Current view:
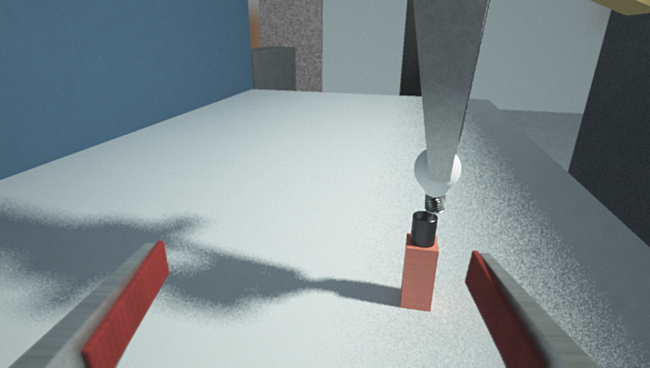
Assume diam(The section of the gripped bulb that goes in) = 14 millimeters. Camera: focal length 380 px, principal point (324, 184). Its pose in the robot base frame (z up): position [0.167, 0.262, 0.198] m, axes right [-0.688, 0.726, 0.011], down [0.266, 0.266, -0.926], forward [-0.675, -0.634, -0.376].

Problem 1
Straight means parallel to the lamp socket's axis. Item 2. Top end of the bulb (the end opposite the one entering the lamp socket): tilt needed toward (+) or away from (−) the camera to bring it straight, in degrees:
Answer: -10°

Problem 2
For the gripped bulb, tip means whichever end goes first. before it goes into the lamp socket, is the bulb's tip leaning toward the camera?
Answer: no

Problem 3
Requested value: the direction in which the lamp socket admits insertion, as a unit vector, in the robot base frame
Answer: [0.00, 0.00, -1.00]

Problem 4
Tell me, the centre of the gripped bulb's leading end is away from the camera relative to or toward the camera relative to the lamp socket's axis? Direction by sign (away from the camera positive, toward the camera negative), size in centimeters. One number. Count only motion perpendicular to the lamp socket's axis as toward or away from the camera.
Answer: -0.21
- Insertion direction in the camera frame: [-0.01, 0.93, 0.38]

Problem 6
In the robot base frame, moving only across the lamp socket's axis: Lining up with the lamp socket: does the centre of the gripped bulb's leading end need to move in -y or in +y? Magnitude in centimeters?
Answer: 0.59 cm -y
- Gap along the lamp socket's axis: 0.75 cm
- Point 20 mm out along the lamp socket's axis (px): (428, 190)
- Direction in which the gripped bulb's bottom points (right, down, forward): [0.09, 0.86, 0.50]
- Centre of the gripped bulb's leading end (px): (434, 208)
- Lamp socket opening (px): (425, 215)
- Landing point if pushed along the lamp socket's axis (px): (433, 218)

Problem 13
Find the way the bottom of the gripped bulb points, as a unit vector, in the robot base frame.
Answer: [-0.17, -0.02, -0.98]
